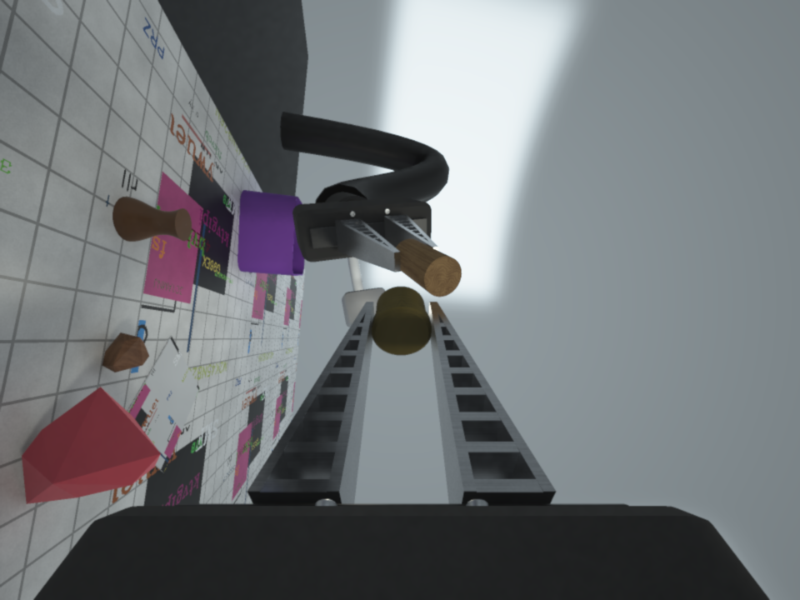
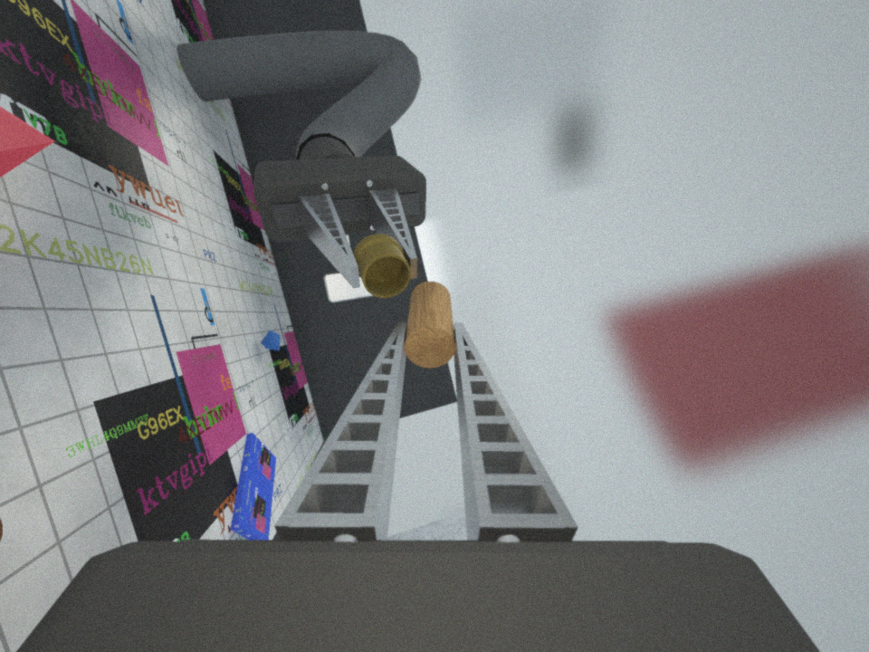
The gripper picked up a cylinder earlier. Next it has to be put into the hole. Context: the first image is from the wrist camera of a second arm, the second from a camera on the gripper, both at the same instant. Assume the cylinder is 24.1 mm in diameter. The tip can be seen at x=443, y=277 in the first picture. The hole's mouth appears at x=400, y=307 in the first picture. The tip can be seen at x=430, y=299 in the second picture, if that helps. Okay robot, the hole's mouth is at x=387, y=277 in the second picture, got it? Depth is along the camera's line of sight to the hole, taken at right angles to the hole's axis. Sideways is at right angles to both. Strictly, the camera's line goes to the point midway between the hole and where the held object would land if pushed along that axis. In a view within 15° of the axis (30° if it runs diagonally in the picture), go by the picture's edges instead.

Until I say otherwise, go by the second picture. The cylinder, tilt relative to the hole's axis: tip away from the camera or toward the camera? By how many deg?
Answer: 15 degrees away
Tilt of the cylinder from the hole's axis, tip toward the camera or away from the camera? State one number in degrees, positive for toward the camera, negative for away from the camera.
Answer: -15
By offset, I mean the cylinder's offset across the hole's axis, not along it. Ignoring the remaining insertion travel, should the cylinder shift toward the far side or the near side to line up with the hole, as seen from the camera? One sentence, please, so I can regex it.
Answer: It should shift toward the near side.
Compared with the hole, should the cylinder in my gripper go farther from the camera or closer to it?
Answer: It should go closer to the camera.
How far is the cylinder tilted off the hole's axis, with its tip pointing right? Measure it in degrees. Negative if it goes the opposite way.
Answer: 15
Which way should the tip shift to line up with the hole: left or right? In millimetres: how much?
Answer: 15.9 mm left
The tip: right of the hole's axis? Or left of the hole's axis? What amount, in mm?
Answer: 15.9 mm right
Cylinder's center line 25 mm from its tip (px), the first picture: x=424, y=265
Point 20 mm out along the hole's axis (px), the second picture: x=396, y=296
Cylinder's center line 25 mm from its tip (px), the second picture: x=430, y=320
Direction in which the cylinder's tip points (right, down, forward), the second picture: [-0.01, -0.53, 0.85]
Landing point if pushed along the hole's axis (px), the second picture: x=427, y=294
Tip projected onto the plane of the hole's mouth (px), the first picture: x=445, y=281
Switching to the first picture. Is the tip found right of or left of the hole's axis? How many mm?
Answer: 27.0 mm right
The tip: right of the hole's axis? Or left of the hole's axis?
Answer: Right
